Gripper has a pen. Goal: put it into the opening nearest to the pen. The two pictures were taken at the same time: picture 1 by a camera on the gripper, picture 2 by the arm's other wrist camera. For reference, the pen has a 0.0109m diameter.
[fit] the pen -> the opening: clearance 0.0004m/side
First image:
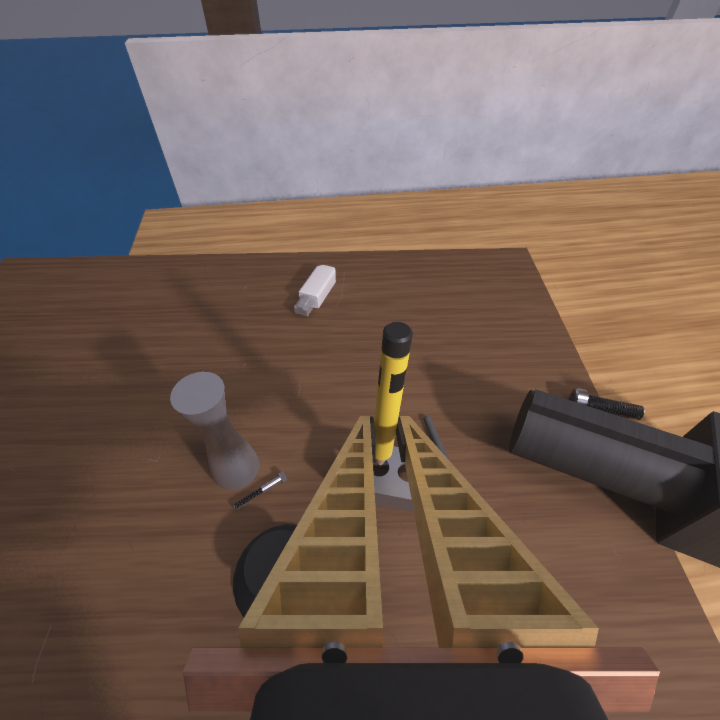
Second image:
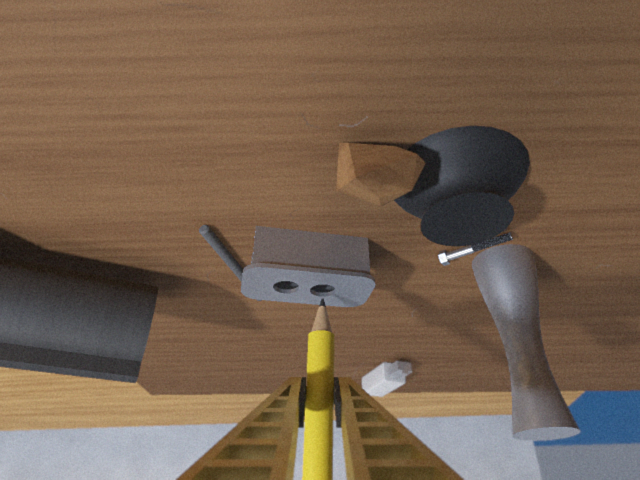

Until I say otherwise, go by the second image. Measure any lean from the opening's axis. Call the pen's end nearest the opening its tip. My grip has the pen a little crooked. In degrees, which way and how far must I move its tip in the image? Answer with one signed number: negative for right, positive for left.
1.7°

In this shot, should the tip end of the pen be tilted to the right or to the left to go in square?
It should be tilted to the left.

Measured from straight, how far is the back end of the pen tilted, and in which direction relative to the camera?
1.5°, away from the camera

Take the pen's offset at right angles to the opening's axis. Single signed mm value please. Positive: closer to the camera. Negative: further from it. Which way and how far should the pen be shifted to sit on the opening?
-2.0

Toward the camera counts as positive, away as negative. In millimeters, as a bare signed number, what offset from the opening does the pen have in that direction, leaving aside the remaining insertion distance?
2.0
